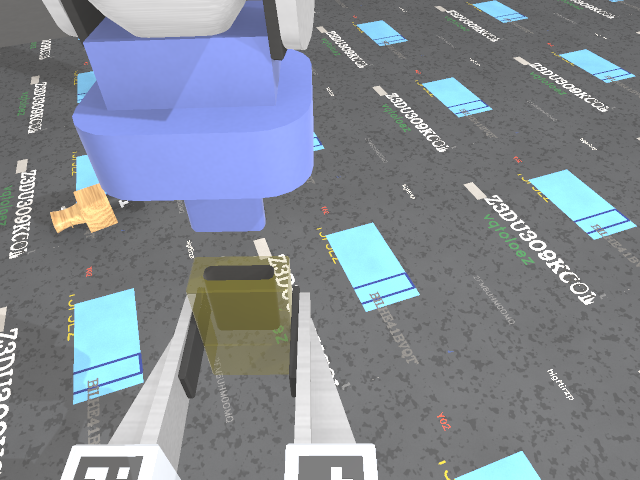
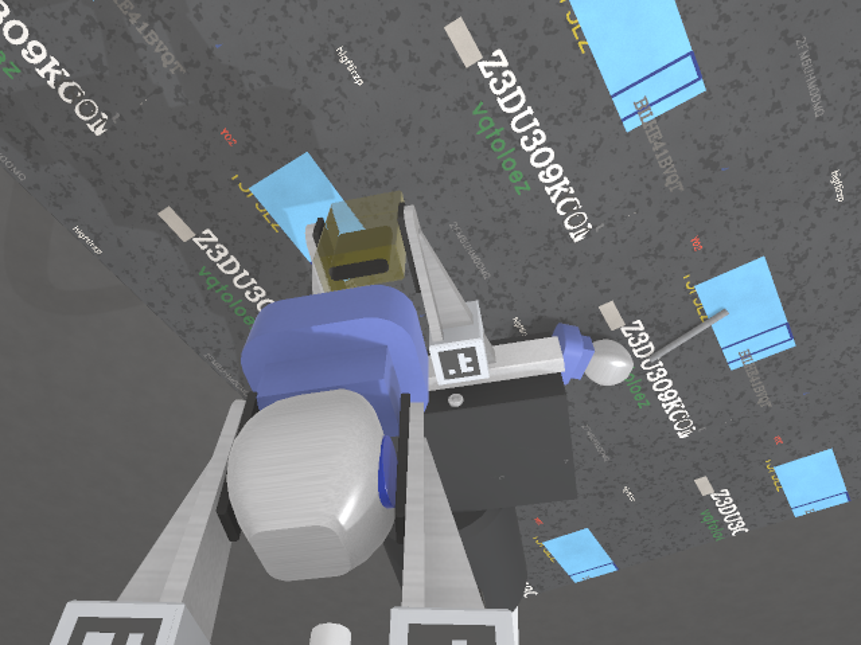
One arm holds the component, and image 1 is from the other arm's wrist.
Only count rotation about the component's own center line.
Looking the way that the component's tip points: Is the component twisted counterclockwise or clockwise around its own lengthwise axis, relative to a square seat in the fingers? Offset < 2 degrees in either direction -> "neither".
counterclockwise
